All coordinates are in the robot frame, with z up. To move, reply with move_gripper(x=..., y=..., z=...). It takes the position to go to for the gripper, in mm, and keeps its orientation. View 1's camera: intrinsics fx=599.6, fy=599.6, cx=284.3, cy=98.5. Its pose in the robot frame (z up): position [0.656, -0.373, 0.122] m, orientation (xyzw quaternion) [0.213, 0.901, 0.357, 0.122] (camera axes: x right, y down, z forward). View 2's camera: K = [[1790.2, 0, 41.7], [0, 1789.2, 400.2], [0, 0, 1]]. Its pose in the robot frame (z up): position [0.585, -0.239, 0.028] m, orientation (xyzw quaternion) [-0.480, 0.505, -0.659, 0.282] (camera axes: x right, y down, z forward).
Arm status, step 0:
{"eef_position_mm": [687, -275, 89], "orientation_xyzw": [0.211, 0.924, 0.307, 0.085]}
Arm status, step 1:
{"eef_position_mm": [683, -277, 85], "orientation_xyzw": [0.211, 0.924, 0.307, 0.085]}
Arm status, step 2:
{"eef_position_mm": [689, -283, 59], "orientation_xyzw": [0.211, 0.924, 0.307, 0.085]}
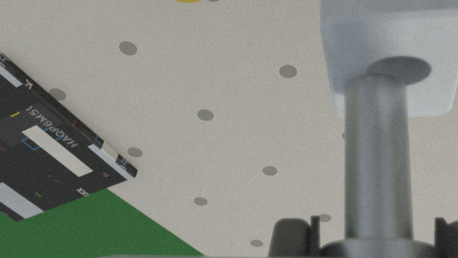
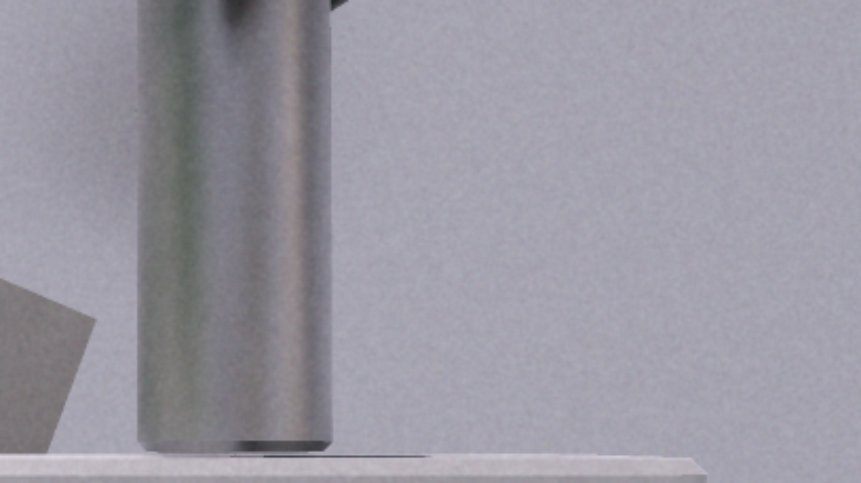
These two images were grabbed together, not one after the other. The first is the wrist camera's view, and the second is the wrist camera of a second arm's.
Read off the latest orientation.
[0.211, 0.924, 0.307, 0.085]
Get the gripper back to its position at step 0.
move_gripper(x=687, y=-275, z=89)
